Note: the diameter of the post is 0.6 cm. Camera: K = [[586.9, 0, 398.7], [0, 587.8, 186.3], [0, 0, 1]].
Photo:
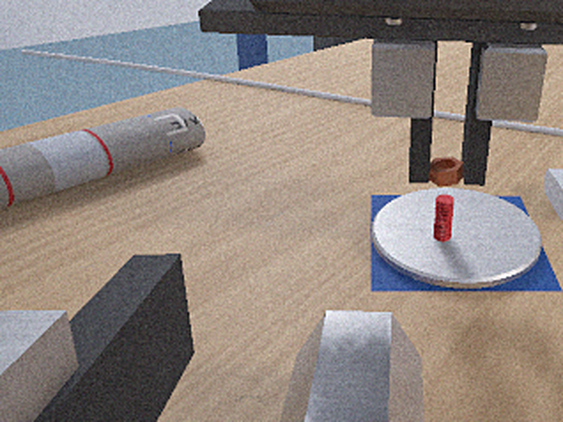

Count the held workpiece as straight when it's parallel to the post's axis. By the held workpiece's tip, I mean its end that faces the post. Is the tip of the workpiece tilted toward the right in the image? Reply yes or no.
yes
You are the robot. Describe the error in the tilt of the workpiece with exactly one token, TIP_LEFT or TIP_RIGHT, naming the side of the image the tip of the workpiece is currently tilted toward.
TIP_RIGHT
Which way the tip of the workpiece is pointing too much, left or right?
It points too much to the right.
